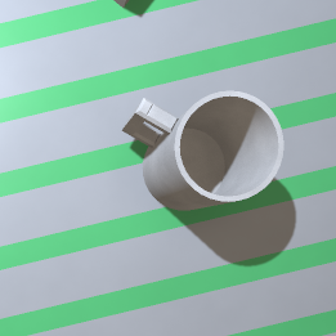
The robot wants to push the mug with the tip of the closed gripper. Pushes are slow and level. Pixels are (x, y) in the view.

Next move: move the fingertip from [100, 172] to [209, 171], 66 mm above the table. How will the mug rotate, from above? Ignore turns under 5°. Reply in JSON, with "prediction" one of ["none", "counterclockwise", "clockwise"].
{"prediction": "counterclockwise"}
